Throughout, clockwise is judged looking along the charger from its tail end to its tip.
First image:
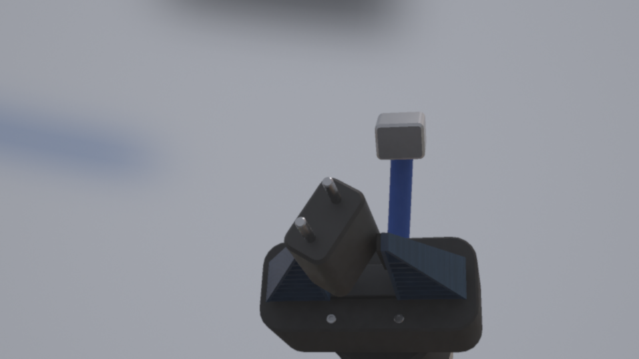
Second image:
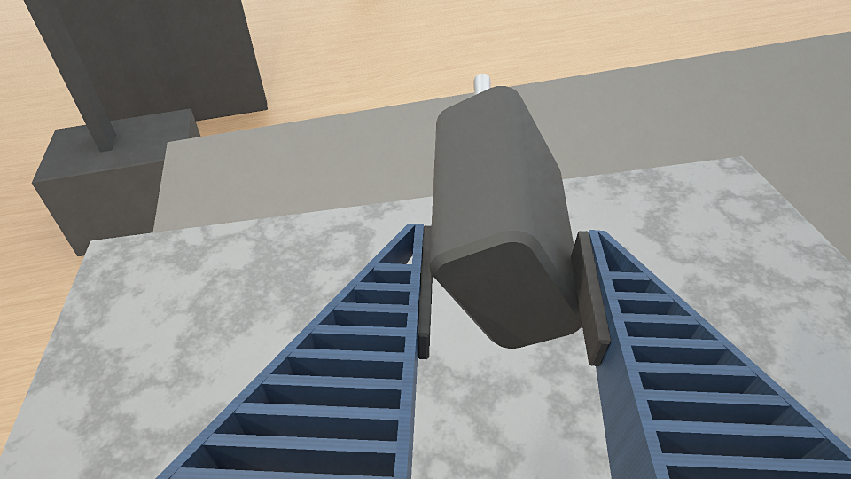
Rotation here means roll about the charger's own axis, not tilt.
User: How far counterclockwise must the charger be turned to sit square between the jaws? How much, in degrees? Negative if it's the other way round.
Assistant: -31
